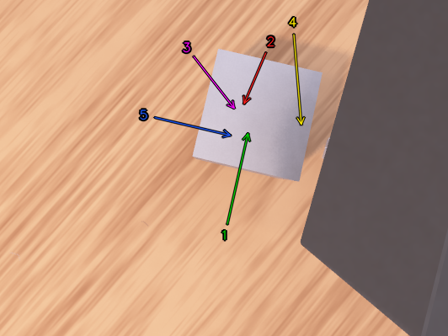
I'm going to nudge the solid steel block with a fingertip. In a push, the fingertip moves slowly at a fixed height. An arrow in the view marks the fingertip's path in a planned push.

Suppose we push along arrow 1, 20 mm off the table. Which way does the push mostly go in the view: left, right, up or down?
up

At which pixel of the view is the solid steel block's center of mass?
[251, 121]

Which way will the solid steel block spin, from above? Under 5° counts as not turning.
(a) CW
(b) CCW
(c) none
c
